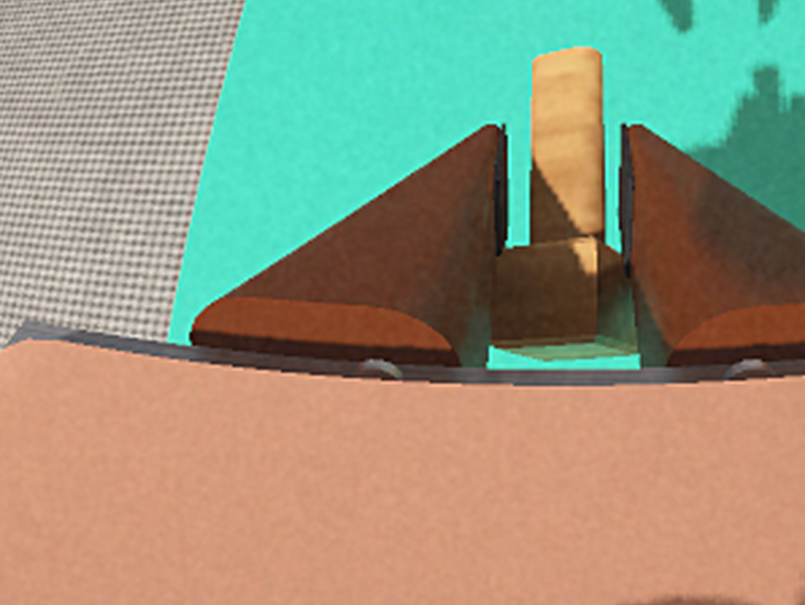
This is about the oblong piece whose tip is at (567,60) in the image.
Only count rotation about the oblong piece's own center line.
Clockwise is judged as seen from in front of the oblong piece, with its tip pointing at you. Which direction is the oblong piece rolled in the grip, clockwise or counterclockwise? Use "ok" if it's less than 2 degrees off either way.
Clockwise

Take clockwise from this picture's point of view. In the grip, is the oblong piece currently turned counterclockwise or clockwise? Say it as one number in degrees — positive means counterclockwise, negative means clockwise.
26

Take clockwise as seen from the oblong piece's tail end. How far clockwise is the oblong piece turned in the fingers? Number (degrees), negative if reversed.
-26
